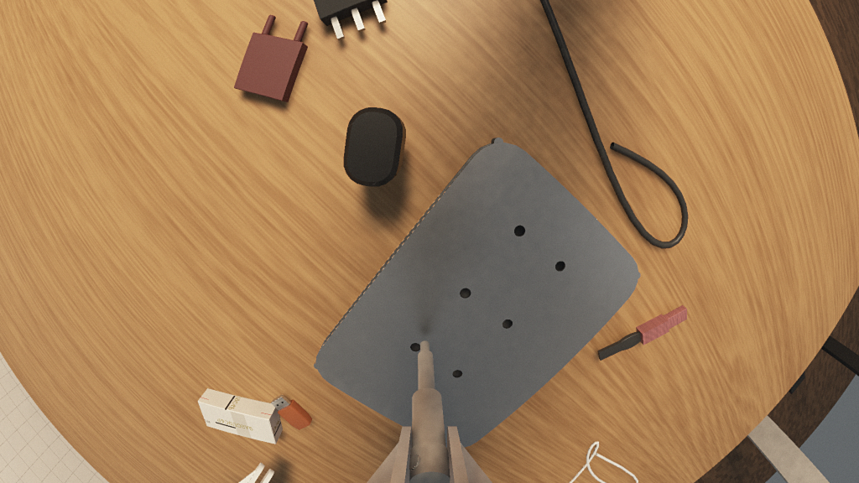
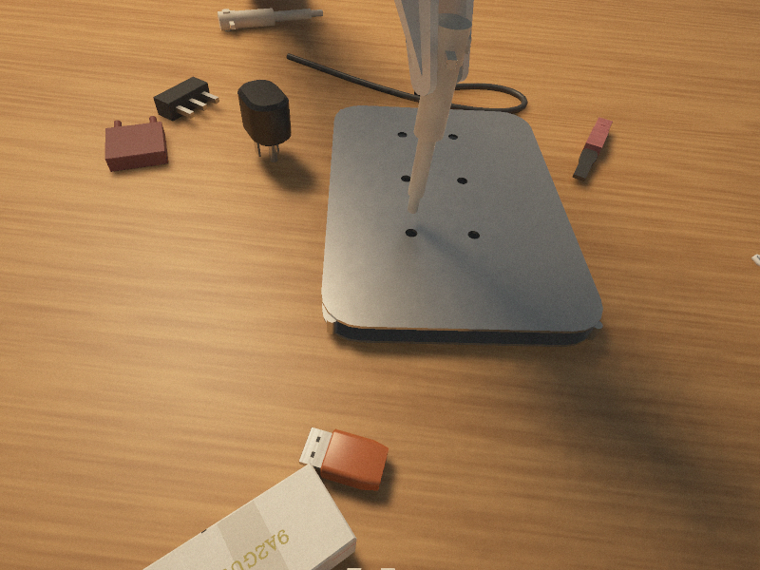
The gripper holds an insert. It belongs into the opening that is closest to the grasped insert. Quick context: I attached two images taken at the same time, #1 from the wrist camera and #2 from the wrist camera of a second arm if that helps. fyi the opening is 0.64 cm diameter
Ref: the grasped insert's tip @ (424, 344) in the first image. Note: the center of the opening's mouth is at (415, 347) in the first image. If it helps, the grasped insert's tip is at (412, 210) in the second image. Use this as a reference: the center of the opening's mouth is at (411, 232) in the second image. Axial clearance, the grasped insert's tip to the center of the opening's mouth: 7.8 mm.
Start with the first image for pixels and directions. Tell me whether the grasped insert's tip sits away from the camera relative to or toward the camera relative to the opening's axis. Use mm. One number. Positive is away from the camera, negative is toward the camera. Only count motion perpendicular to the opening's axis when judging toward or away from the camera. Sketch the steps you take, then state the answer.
The first image: tip at (424, 344), opening at (415, 347)
The second image: tip at (412, 210), opening at (411, 232)
Let g be the gap along the axis, d the offset away from the first image's camera, and s the offset to the right in the first image
s ≈ 5.5 mm
In the first image it looks -2.0 mm out along the axis: 0.55 g + 0.84 d - 0.02 s = -2.0
In the second image it looks 11.8 mm out along the axis: 0.73 g - 0.48 d + 0.48 s = 11.8
Solving: g = 7.7 mm, d = -7.3 mm
Answer: -7.3
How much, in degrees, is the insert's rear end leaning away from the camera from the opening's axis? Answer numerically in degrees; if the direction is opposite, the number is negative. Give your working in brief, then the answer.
If it were straight, the insert would be seen about 33° from end-on
It's seen about 34° from end-on
Its rear end leans 34 - 33 = 1° away from the camera, so its tip points toward the camera
Answer: 1
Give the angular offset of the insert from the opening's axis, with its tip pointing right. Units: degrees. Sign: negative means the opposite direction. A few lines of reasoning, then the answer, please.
Tip at (424, 344)
50 mm back along its center line: (427, 404)
If it were straight, that would be at (423, 402)
The difference has a component of 3.6 px right
At about 2.19 px/mm, that's 3.6 / 2.19 = 1.6 mm
Its rear end leans asin(1.6 / 50) = 2° that way, so its tip points left
Answer: -2
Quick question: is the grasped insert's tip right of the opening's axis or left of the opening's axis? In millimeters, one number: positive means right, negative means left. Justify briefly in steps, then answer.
Tip at (424, 344), opening at (415, 347)
Gap along the axis ≈ 7.8 mm
Pushed straight in, it lands at (425, 337)
Its miss has a component of 9.1 px right
Scale that way ≈ 1.66 px/mm
Offset = 9.1 / 1.66 = 5.5 mm
Answer: 5.5
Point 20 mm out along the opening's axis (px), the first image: (414, 366)
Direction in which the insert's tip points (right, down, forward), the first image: [-0.03, -0.30, 0.95]
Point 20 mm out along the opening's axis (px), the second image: (416, 203)
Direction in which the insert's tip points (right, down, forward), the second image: [-0.10, 0.64, 0.76]
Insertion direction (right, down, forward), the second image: [-0.05, 0.64, 0.76]
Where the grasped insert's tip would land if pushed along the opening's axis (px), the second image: (410, 221)
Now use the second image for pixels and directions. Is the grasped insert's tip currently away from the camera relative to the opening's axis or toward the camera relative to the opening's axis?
Away
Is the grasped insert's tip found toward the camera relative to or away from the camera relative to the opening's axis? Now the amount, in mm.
9.0 mm away
